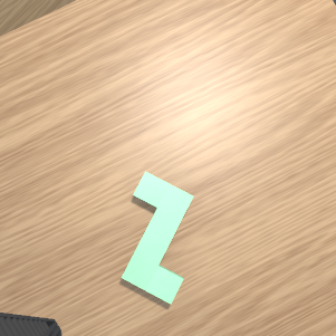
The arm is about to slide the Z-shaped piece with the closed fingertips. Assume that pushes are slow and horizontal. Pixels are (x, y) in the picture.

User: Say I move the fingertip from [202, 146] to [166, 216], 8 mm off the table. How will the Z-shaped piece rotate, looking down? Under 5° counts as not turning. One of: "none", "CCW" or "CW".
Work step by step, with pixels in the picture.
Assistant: In the picture, it goes mostly down.
The center of mass is at [157, 236].
The push's line passes through the center of mass.
Pushing down, through the center of mass, slides it with almost no turn.
Answer: none
